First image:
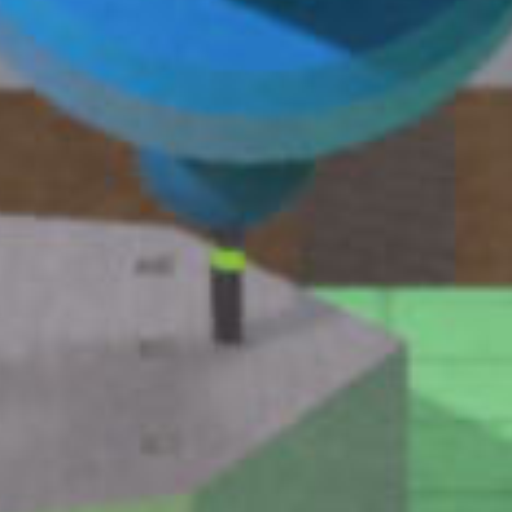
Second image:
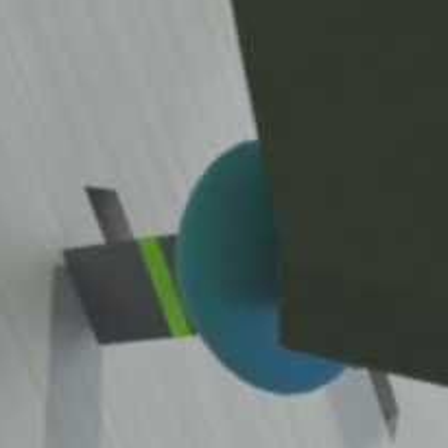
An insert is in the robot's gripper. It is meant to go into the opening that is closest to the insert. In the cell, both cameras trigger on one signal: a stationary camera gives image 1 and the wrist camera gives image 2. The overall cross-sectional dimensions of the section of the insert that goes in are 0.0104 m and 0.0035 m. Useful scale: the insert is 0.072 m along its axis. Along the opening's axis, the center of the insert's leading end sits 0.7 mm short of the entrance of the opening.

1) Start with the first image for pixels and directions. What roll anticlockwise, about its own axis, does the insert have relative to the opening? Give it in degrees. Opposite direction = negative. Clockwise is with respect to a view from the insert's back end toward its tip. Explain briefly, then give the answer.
Across its tip, its midline runs from (212, 335) to (240, 335)
Matched to the opening, that would run from (212, 335) to (240, 335)
So it's rolled about 0°
So: 0
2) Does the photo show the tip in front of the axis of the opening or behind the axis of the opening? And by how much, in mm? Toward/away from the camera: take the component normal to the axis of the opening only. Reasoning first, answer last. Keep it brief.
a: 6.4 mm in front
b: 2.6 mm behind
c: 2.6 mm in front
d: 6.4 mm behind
The first image: tip at (226, 335), opening at (158, 347)
The second image: tip at (88, 290), opening at (116, 232)
Let g be the gap along the axis, d the offset away from the first image's camera, and s the offset to the right in the first image
s ≈ 8.1 mm
In the first image it looks 1.3 mm out along the axis: 0.97 g + 0.23 d = 1.3
In the second image it looks 5.1 mm across the axis (down is positive): 0.95 d + 0.33 s = 5.1
Solving: g = 0.7 mm, d = 2.6 mm
So: b
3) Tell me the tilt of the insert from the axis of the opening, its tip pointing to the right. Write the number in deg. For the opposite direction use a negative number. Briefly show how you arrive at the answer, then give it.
Tip at (226, 335)
10 mm back along its center line: (226, 252)
If it were straight, that would be at (225, 252)
The difference has a component of 0.8 px to the right
At about 8.4 px/mm, that's 0.8 / 8.4 = 0.1 mm
Its back end leans asin(0.1 / 10) = 1° that way, so its tip points to the left
So: -1
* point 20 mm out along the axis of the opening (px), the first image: (156, 180)
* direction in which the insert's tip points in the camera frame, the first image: [0.00, 1.00, 0.08]
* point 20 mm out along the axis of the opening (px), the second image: (287, 207)
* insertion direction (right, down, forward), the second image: [-0.91, 0.13, 0.40]
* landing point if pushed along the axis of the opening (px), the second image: (82, 290)
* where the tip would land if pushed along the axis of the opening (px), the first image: (226, 341)
